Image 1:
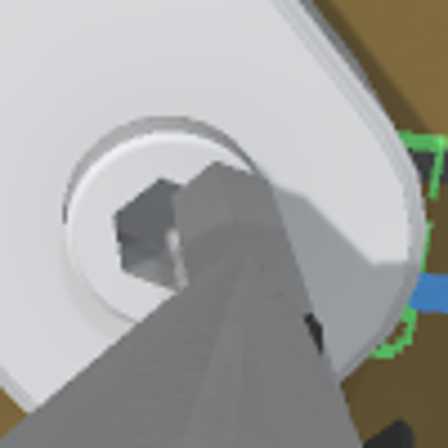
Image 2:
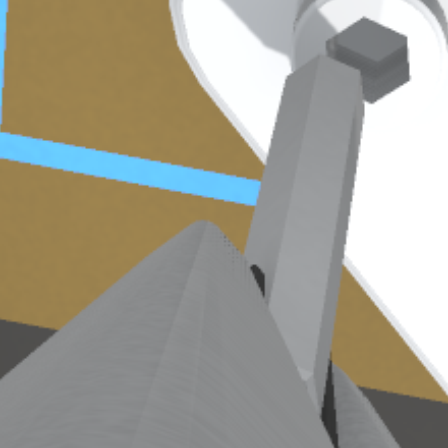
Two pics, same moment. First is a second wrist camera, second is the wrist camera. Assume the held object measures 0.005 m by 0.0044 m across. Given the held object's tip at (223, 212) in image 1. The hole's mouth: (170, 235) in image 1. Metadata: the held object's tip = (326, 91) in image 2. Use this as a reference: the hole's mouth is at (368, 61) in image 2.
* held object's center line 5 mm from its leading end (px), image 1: (233, 249)
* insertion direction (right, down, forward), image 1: [-0.15, -0.44, 0.89]
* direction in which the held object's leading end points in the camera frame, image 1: [-0.15, -0.44, 0.89]
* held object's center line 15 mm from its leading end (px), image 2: (302, 217)
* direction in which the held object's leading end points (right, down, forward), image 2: [0.09, -0.59, 0.80]
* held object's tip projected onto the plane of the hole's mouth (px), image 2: (328, 81)
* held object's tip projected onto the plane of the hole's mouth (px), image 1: (221, 203)

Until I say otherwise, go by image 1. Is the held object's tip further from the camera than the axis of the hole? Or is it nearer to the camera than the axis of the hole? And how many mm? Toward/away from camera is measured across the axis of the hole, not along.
nearer, 0.9 mm

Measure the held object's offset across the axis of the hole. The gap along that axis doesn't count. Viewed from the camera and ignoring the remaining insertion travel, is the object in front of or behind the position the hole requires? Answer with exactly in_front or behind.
in_front

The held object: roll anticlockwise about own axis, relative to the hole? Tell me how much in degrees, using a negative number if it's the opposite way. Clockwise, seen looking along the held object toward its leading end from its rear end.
1

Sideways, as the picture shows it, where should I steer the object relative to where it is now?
Further left

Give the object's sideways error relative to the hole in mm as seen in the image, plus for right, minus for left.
+2.6 mm
